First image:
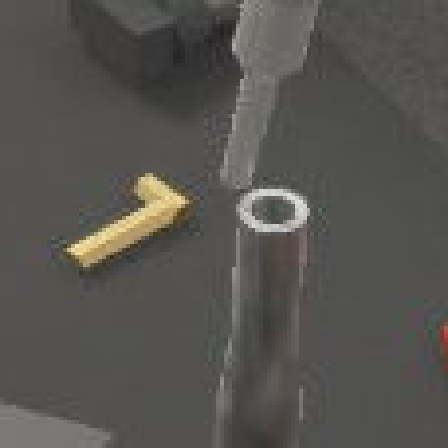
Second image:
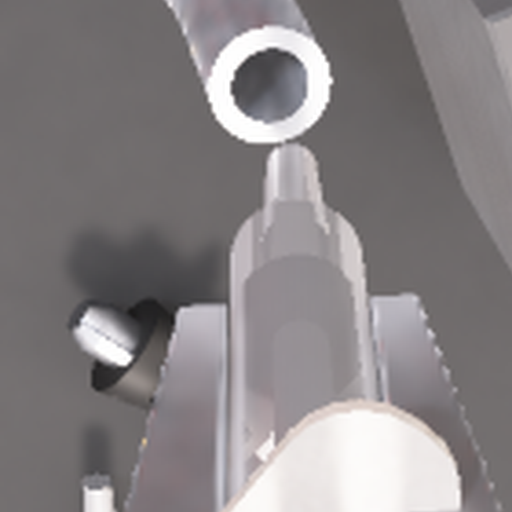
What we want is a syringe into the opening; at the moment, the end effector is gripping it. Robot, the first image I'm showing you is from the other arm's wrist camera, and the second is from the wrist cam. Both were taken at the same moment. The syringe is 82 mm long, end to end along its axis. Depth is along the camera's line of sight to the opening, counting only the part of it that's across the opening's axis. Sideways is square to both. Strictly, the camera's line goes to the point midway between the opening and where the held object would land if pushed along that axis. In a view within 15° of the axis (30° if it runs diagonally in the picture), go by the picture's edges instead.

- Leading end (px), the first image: (235, 180)
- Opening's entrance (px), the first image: (272, 210)
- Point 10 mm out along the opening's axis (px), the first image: (276, 155)
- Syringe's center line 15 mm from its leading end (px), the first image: (257, 93)
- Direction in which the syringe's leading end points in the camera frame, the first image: [-0.17, 0.76, 0.62]
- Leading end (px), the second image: (291, 167)
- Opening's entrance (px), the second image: (270, 86)
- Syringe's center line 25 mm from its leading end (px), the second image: (297, 280)
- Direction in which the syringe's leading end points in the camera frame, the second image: [-0.04, -0.47, 0.88]
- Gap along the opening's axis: 3.1 mm
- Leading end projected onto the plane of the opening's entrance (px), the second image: (284, 152)
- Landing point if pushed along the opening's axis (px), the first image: (234, 197)
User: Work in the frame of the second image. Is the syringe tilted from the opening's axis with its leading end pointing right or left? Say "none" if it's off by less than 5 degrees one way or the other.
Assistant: Right
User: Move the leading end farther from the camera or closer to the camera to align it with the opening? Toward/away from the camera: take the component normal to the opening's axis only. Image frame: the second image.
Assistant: Closer
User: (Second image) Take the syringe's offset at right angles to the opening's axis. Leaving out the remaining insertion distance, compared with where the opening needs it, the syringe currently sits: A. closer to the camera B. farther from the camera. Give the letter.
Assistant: B
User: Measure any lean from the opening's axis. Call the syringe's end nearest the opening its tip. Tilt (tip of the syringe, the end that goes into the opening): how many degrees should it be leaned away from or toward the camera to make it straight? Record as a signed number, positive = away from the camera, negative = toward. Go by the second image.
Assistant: -8°
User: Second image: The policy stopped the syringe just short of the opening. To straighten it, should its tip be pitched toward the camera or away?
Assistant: Its tip should be pitched toward the camera.
